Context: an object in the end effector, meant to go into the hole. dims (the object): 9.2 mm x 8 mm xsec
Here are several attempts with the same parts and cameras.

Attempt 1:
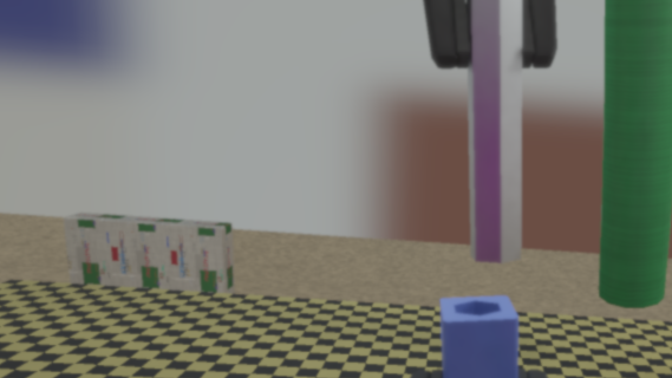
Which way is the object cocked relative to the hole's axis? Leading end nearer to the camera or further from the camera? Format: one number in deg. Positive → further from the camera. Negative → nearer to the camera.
0
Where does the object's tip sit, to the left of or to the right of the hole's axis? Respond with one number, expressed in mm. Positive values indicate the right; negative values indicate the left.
3
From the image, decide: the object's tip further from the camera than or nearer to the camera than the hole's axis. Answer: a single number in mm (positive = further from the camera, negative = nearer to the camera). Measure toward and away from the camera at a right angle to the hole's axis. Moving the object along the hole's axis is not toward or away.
-1
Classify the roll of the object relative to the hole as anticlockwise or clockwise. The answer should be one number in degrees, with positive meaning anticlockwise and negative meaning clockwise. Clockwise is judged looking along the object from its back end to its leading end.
5
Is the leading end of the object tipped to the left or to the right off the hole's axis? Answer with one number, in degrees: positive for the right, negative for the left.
0
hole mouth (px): (477, 307)
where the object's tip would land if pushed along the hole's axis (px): (496, 309)
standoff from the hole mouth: 9 mm

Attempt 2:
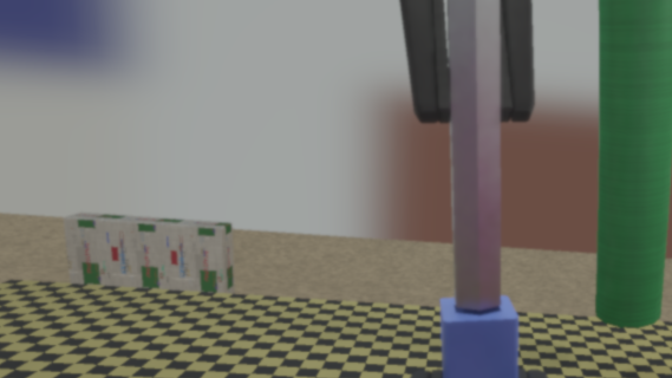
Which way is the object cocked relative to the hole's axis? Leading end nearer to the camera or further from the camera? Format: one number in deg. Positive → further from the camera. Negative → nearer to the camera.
0
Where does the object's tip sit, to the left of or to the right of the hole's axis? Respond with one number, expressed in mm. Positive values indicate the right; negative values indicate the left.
0
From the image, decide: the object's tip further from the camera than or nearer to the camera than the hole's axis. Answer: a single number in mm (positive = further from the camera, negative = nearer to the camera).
0
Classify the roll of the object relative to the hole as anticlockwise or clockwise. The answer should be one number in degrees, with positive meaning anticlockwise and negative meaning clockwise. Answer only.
0
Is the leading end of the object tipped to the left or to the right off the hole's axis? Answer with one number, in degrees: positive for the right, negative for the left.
0
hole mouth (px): (477, 307)
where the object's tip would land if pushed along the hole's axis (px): (477, 307)
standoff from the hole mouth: 1 mm

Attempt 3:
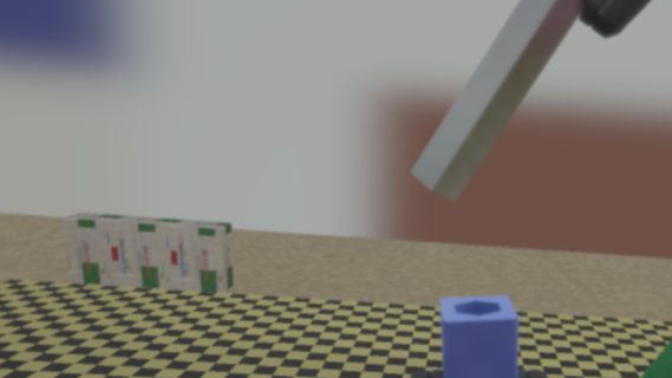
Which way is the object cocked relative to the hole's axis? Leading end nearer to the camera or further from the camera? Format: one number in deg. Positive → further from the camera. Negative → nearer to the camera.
6
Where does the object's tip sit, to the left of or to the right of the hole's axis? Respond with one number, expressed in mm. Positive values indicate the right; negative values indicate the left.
-7
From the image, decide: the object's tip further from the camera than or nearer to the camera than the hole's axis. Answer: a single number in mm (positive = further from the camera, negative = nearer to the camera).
-10
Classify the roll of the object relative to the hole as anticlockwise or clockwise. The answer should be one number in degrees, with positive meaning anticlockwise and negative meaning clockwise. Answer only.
-4
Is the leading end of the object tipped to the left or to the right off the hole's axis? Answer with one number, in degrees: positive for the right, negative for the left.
-34
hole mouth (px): (477, 307)
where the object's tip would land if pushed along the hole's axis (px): (438, 327)
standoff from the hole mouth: 23 mm

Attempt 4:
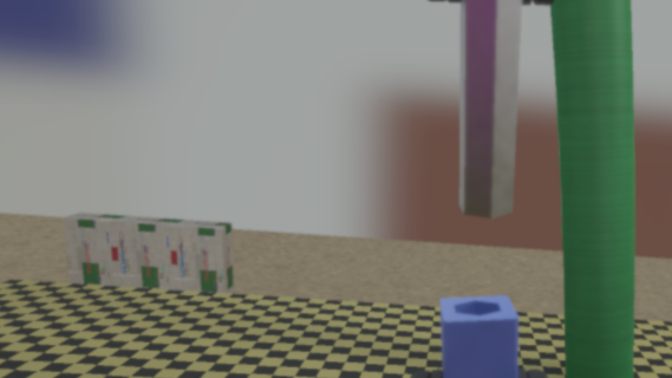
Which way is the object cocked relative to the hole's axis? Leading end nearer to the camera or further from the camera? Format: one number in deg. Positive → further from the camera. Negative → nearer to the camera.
12
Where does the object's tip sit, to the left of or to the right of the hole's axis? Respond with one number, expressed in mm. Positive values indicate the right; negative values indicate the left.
2
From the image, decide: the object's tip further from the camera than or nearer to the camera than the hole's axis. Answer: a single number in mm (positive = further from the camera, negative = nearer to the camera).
-5
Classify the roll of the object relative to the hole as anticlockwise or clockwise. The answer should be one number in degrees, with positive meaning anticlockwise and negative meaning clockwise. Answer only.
5
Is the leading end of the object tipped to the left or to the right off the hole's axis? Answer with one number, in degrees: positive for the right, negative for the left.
-2
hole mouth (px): (477, 307)
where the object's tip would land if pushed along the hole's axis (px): (486, 316)
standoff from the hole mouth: 19 mm
